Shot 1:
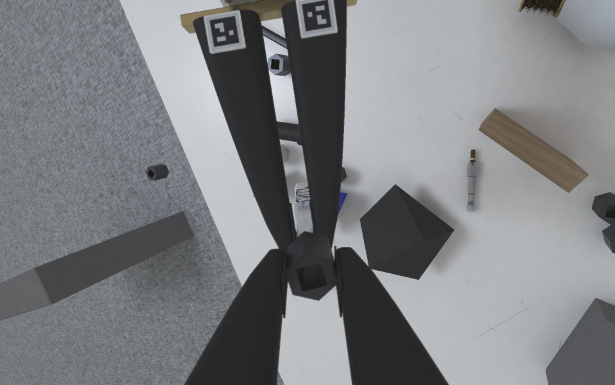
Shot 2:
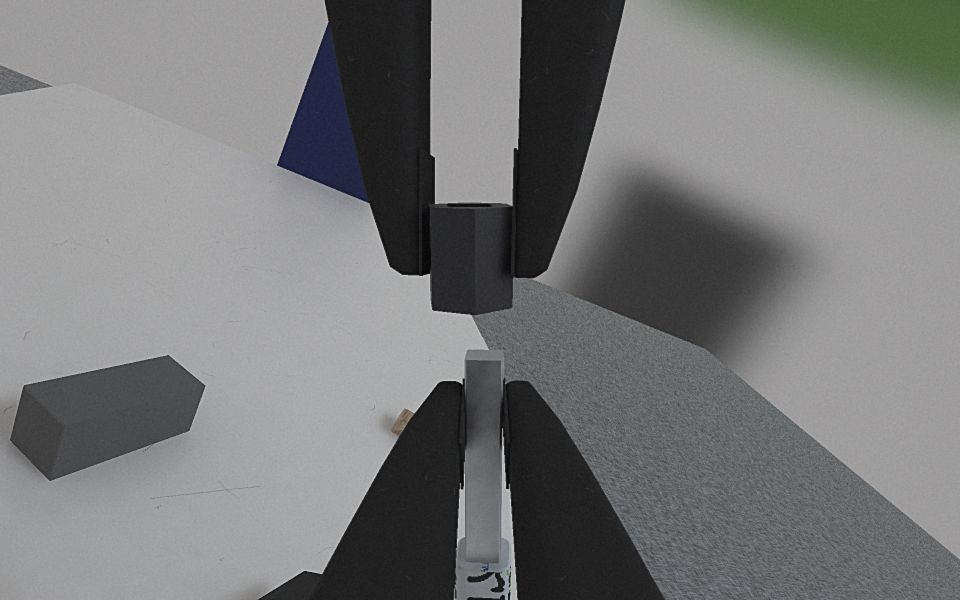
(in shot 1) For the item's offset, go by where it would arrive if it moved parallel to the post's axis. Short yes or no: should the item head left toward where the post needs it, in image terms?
Yes
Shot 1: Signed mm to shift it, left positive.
2 mm
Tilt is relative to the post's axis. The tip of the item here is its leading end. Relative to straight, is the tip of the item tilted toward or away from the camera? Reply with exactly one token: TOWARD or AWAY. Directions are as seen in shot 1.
AWAY
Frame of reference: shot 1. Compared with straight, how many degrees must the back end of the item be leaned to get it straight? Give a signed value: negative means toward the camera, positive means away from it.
+3°
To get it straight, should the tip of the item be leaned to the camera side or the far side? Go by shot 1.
Lean it 3° to the camera side.
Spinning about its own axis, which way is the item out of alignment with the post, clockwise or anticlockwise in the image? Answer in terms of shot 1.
It's out anticlockwise.
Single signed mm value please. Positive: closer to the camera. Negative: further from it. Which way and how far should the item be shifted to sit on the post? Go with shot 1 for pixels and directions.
-9
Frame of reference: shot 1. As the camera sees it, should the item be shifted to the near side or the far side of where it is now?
the far side
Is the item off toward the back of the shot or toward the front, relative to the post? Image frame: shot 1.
Toward the front
